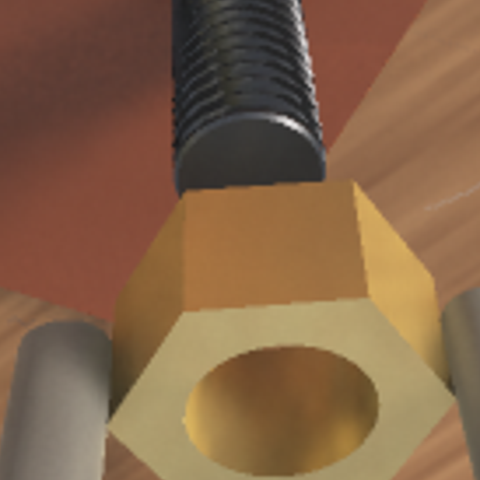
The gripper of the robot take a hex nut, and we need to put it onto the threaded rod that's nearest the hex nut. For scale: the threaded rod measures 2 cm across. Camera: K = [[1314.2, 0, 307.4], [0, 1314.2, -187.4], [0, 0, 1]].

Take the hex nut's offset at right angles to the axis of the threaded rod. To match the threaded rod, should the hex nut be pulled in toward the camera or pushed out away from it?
Pulled in
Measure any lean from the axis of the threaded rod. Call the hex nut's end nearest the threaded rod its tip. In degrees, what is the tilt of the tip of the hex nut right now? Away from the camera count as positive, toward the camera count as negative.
-2°
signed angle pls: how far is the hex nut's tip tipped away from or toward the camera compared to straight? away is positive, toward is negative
-2°
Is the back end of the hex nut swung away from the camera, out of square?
Yes
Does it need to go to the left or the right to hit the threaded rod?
left
